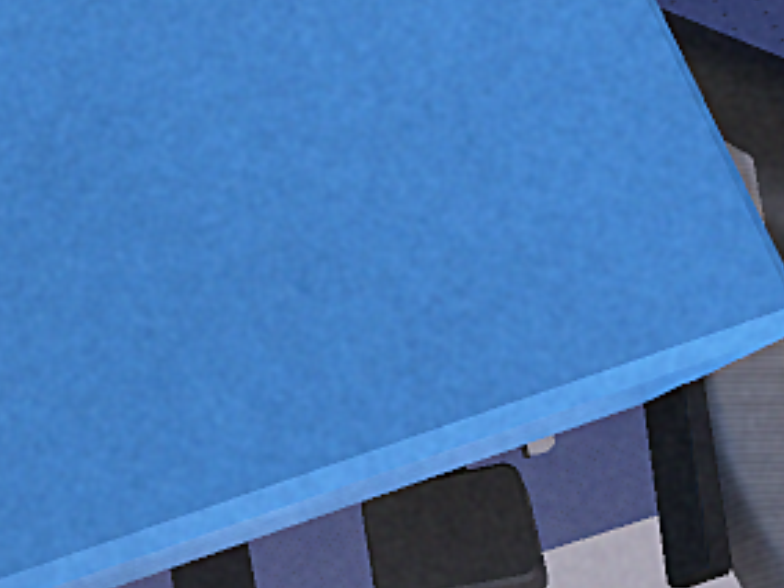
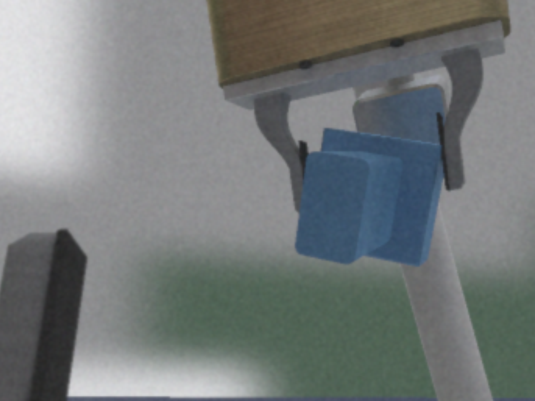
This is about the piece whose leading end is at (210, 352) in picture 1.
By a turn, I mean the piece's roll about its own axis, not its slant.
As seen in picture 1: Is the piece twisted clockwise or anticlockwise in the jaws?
anticlockwise

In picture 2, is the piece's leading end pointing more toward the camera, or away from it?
toward

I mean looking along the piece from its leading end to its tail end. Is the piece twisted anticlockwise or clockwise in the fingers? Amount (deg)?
clockwise, 19°
